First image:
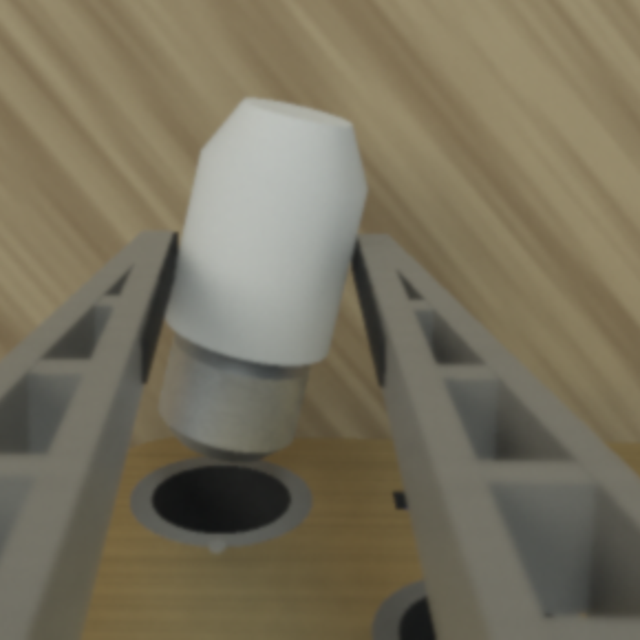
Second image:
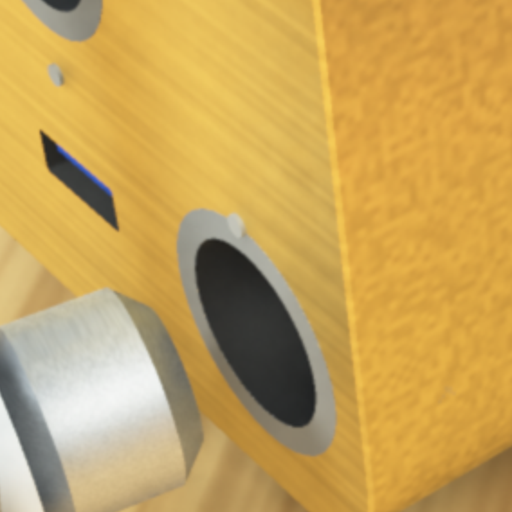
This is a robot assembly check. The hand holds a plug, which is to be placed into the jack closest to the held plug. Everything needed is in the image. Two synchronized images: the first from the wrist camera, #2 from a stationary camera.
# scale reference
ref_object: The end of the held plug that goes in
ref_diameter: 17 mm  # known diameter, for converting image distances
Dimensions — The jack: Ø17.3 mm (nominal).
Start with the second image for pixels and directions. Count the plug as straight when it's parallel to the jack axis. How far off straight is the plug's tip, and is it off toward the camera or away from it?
10°, toward the camera
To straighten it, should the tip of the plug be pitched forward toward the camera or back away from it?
The tip should be pitched back away from the camera.
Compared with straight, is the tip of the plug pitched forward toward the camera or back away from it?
The tip is pitched forward toward the camera.
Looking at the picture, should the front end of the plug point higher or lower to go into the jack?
higher
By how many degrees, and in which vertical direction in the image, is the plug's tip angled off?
7° down
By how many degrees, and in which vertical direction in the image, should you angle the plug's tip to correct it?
7° up
